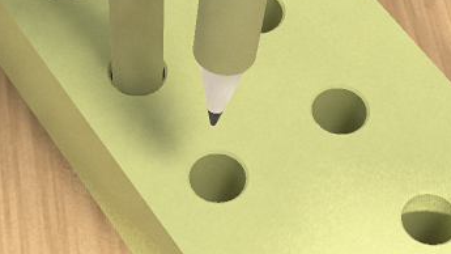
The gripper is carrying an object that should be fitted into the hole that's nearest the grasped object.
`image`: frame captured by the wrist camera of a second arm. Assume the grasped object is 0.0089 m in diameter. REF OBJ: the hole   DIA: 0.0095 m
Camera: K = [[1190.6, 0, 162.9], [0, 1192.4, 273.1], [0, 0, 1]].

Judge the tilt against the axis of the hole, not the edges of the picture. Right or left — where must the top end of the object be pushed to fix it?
It must be pushed to the left.

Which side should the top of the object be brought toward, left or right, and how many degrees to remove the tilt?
Left, 3°

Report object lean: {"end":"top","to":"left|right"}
{"end":"top","to":"right"}

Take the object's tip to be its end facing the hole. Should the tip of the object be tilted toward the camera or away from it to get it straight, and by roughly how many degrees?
Away from the camera, 6°

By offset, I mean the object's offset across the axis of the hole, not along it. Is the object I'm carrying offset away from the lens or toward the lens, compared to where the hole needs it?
It's offset toward the lens.

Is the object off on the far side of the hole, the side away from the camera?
No

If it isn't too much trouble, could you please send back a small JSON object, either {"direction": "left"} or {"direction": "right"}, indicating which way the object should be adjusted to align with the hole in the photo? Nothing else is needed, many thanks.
{"direction": "right"}

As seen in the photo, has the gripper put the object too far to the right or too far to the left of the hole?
It has put it too far to the left.
